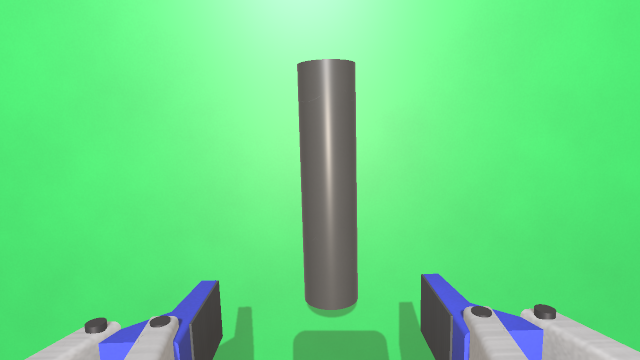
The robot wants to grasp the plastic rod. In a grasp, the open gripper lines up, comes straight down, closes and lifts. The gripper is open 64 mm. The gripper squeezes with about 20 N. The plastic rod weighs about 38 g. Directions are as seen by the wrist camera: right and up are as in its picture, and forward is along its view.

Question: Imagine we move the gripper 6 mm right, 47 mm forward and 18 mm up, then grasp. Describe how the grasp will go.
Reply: It's held firmly, and lifts cleanly.
